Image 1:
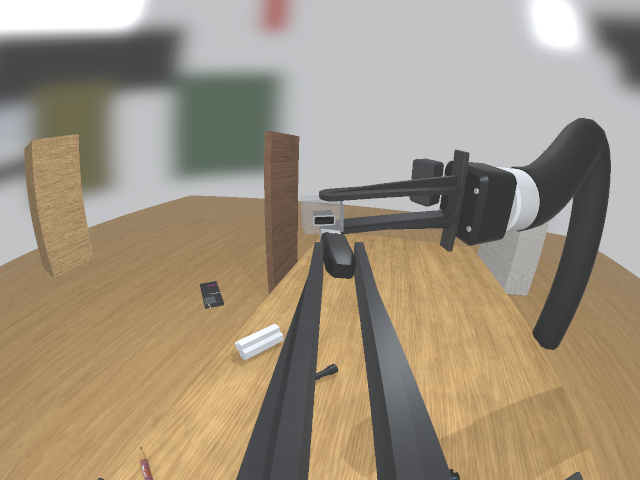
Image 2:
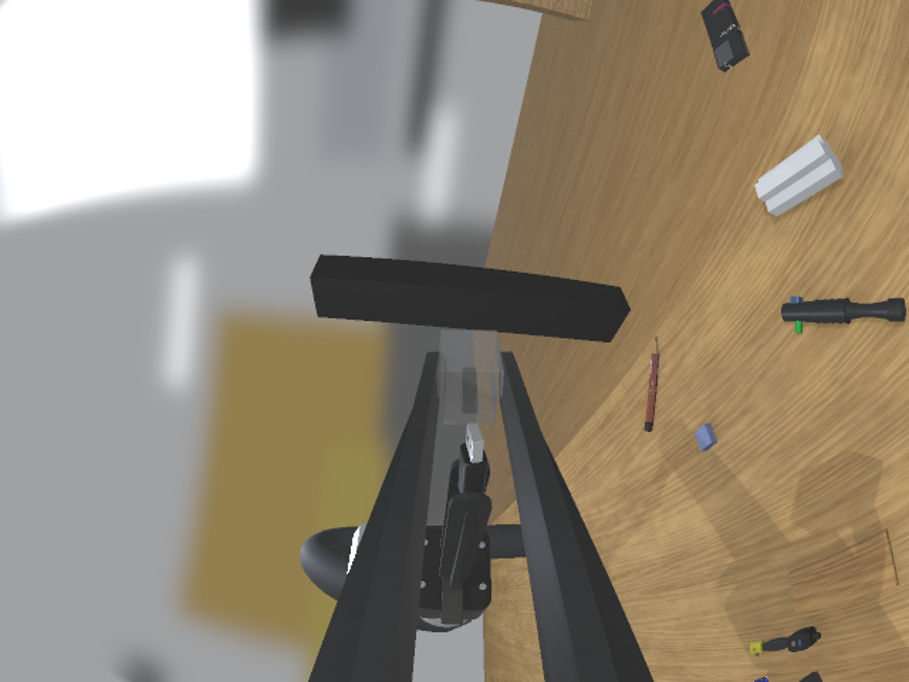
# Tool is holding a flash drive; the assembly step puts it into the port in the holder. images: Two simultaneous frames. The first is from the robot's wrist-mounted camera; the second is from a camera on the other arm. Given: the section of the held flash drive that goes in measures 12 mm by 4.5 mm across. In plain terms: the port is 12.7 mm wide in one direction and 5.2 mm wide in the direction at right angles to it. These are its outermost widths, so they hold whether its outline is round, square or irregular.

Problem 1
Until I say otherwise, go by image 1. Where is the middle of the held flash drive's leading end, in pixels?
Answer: (329, 232)
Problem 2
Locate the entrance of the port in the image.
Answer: (324, 220)
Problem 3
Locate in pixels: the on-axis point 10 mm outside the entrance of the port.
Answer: (326, 226)
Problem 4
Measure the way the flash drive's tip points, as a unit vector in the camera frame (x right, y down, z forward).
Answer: [-0.13, -0.42, 0.90]
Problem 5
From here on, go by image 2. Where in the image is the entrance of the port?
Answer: (468, 402)
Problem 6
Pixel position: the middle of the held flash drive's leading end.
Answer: (475, 431)
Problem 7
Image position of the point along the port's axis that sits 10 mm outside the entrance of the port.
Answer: (468, 422)
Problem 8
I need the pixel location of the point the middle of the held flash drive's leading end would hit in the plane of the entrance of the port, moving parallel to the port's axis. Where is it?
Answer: (476, 405)
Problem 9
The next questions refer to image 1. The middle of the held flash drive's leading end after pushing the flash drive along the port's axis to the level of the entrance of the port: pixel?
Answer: (326, 224)
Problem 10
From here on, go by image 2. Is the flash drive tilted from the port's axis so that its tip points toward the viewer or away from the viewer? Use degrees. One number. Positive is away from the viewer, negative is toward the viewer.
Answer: 1
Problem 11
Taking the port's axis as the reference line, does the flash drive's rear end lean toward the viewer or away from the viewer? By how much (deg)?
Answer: Toward, 1°
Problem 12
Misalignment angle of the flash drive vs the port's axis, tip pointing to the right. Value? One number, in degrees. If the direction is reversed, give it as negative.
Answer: 2
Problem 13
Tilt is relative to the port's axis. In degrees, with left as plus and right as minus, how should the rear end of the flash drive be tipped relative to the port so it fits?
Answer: -2°
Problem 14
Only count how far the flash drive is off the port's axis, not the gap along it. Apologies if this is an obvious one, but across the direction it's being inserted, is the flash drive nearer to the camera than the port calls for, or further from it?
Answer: nearer
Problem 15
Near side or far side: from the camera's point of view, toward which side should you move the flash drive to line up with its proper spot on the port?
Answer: Far side
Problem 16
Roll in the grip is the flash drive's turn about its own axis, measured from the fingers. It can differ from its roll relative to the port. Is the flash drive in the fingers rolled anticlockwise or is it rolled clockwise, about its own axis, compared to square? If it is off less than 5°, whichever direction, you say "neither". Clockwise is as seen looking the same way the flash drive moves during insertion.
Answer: Clockwise
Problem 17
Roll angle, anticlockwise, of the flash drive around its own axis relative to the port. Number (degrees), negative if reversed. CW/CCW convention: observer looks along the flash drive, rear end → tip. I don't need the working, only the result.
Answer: -11
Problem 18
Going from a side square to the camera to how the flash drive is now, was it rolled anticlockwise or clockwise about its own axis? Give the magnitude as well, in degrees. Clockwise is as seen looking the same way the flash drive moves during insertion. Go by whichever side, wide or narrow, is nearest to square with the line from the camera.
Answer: Clockwise, 15°
